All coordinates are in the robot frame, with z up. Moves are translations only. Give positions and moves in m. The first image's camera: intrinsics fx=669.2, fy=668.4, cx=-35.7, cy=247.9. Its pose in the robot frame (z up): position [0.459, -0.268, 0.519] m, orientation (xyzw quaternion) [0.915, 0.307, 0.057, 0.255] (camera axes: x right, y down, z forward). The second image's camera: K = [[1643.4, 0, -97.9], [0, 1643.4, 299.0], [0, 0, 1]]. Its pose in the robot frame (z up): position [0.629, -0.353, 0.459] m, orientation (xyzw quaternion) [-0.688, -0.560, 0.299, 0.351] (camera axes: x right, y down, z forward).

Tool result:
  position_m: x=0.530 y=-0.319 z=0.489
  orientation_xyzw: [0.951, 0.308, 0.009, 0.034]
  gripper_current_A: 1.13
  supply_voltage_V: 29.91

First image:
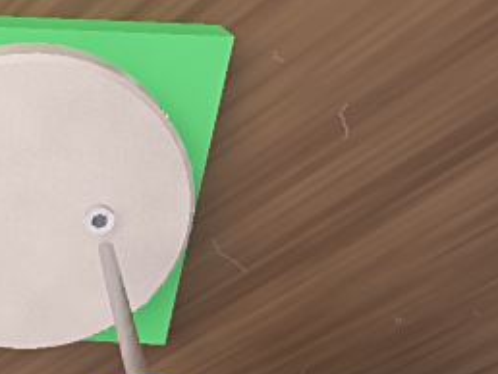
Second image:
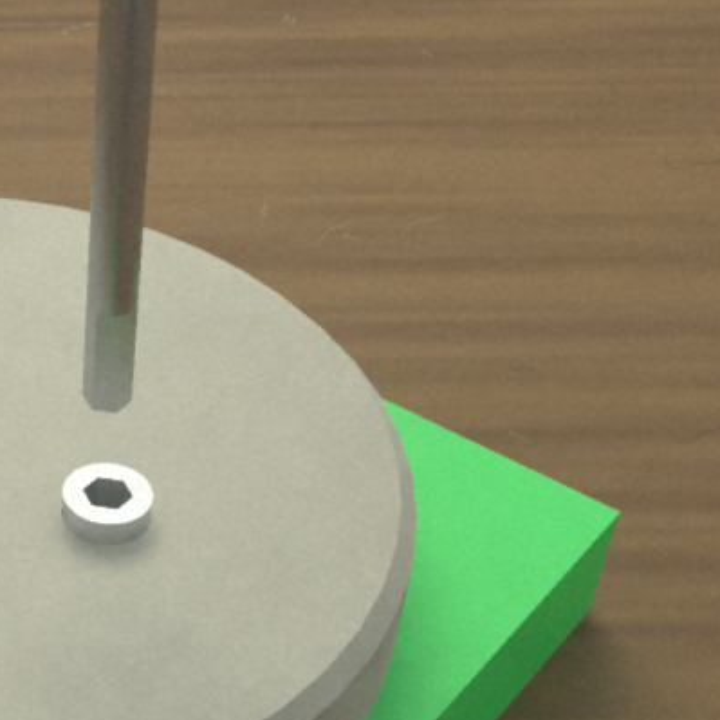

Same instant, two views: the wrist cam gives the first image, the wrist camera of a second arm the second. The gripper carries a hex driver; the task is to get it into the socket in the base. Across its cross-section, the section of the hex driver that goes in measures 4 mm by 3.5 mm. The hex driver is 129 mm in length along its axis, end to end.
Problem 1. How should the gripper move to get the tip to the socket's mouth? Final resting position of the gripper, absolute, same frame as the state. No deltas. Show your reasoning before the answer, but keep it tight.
Now at x=0.530 y=-0.319 z=0.489
Move by x=-0.001 y=0.001 z=-0.011
x: 0.530 - 0.001 = 0.529
y: -0.319 + 0.001 = -0.318
z: 0.489 - 0.011 = 0.478
Final answer: x=0.529 y=-0.318 z=0.478
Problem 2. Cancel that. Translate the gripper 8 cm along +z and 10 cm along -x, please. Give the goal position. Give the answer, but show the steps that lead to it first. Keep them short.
Now at x=0.530 y=-0.319 z=0.489
Move by x=-0.100 y=0.000 z=0.080
x: 0.530 - 0.100 = 0.430
y: -0.319 + 0.000 = -0.319
z: 0.489 + 0.080 = 0.569
Final answer: x=0.430 y=-0.319 z=0.569
